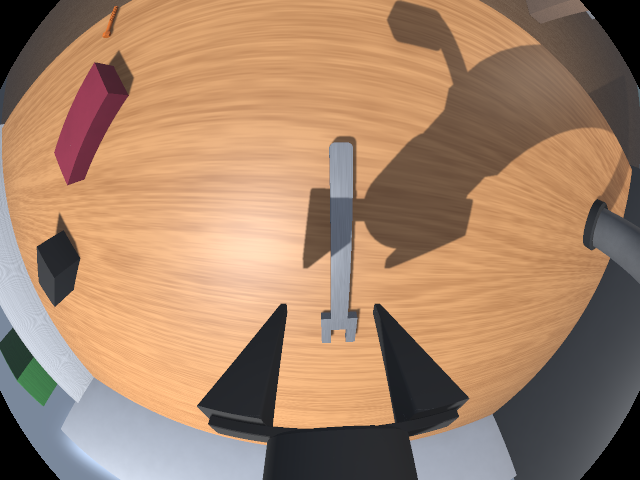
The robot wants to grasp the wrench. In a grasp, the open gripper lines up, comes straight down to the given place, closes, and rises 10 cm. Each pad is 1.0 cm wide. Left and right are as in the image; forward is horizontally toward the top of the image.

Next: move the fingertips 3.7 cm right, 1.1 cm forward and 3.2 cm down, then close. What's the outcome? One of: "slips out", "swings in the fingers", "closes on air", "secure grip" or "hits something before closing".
hits something before closing
